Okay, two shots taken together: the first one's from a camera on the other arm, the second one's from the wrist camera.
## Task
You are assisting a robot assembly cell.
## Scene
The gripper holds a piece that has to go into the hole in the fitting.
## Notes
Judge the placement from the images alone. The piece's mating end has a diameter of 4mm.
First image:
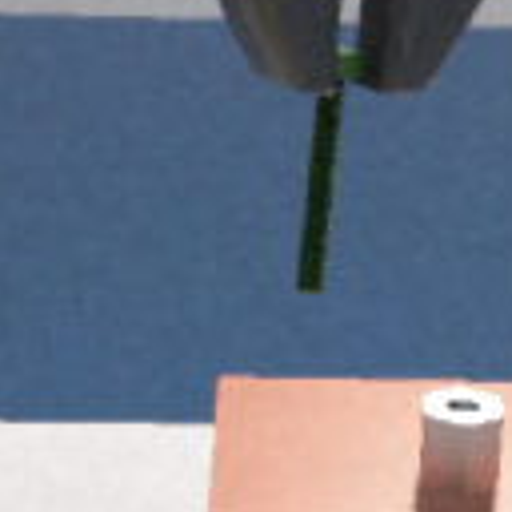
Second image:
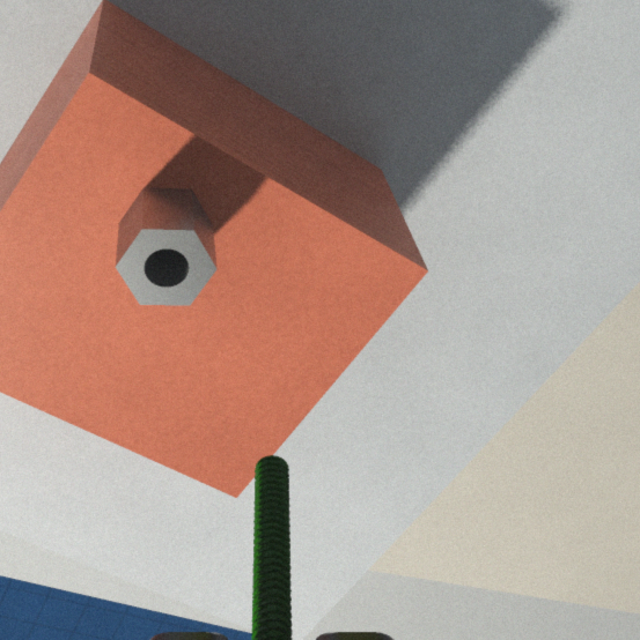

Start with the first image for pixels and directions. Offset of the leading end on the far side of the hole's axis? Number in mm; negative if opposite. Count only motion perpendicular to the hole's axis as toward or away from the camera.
9

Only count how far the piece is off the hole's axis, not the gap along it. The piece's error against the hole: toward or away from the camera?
Away

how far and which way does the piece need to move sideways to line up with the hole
21 mm right

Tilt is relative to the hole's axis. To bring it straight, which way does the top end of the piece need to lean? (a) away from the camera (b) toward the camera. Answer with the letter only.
b

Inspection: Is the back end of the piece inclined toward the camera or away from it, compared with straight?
The back end is inclined 4° away from the camera.

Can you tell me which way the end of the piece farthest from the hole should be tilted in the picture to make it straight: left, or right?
Left

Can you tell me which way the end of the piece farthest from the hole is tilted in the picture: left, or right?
Right
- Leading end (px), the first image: (308, 289)
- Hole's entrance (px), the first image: (463, 405)
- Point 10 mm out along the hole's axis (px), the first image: (468, 336)
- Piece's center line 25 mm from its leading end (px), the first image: (329, 105)
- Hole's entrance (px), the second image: (166, 268)
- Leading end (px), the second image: (271, 467)
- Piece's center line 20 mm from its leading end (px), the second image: (271, 608)
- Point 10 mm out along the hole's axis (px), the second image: (166, 315)
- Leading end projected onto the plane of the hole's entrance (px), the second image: (262, 401)
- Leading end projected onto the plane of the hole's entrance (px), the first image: (306, 373)
